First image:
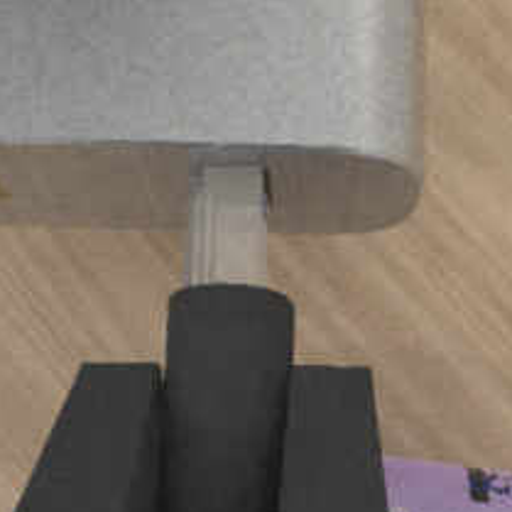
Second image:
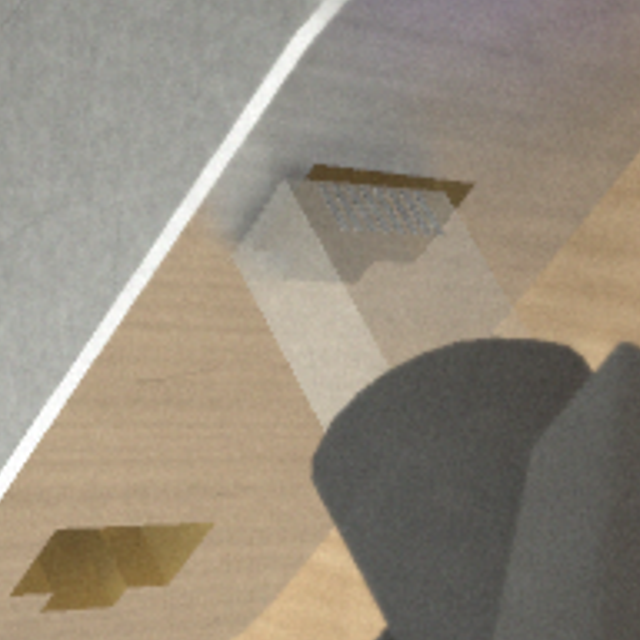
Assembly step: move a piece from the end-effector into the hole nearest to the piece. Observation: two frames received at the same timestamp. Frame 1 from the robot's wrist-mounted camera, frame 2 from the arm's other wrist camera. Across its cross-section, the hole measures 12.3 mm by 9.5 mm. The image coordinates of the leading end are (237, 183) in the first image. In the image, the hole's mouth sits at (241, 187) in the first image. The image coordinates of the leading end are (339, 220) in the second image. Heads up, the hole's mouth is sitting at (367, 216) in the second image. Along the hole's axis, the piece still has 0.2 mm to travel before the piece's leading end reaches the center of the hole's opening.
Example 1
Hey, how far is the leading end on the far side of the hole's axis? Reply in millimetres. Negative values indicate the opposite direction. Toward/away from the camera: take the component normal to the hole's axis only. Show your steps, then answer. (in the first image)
The first image: leading end at (237, 183), hole at (241, 187)
The second image: leading end at (339, 220), hole at (367, 216)
Let g be the gap along the axis, d the offset away from the first image's camera, and s the offset to the right in the first image
s ≈ -0.6 mm
In the first image it looks -0.5 mm out along the axis: 0.93 g + 0.36 d = -0.5
In the second image it looks -1.6 mm across the axis (right is positive): 0.57 d + 0.82 s = -1.6
Solving: g = 0.2 mm, d = -1.9 mm
So: -1.9
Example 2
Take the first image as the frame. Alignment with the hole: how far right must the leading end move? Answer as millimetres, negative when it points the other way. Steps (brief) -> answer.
Leading end at (237, 183), hole at (241, 187)
Gap along the axis ≈ 0.2 mm
Pushed straight in, it lands at (237, 181)
Its miss has a component of 4.6 px left
Scale that way ≈ 8.16 px/mm
Offset = 4.6 / 8.16 = 0.6 mm
So: 0.6
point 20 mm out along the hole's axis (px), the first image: (236, 345)
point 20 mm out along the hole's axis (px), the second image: (518, 479)
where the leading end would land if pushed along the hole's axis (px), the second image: (337, 218)
